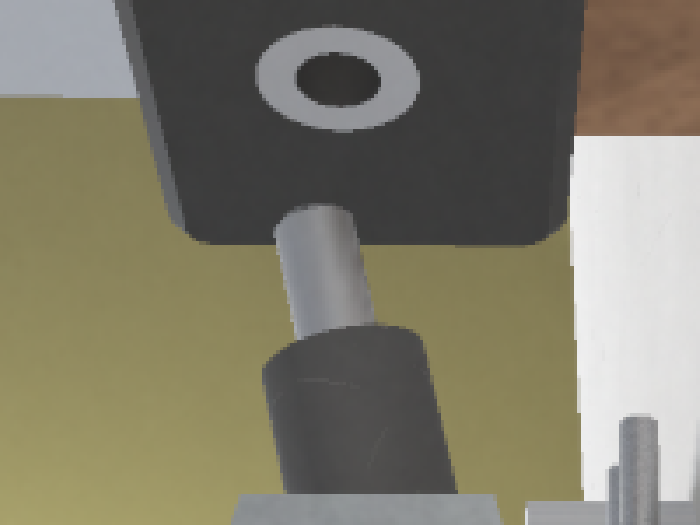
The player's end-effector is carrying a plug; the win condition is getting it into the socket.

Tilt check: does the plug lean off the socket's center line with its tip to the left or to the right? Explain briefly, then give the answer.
Tip at [312, 216]
10 mm back along its center line: [340, 348]
If it were straight, that would be at [306, 343]
The difference has a component of 34.2 px to the right
At about 15.0 px/mm, that's 34.2 / 15.0 = 2.3 mm
Its back end leans asin(2.3 / 10) = 13° that way, so its tip points to the left
So: left
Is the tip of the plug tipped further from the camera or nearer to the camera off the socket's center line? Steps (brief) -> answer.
If it were straight, the plug would be seen about 56° from end-on
It's seen about 62° from end-on
Its back end leans 62 - 56 = 6° further from the camera, so its tip points nearer to the camera
So: nearer
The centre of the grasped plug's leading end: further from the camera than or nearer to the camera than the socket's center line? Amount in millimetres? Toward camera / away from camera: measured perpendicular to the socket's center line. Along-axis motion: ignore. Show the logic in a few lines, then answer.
Tip at [312, 216], socket at [338, 80]
Gap along the axis ≈ 11.4 mm
Pushed straight in, it lands at [318, 80]
Its miss has a component of 1.4 px further from the camera
Scale that way ≈ 8.89 px/mm
Offset = 1.4 / 8.89 = 0.2 mm
So: 0.2 mm further
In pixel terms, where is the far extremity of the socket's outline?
[337, 107]
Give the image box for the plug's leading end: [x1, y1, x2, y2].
[284, 202, 339, 230]
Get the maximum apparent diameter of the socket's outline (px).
87
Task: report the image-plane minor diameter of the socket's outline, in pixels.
54
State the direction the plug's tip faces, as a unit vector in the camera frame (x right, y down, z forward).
[-0.21, -0.94, 0.28]
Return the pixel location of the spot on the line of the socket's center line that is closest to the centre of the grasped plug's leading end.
[333, 216]
